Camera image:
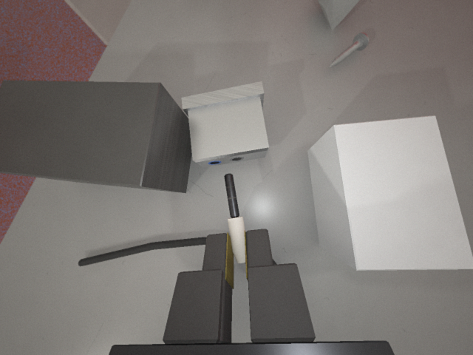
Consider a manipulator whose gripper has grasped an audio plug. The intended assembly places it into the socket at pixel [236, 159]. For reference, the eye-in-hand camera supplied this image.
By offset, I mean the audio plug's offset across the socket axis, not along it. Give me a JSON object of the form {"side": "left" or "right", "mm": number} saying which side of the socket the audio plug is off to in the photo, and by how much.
{"side": "left", "mm": 7.4}
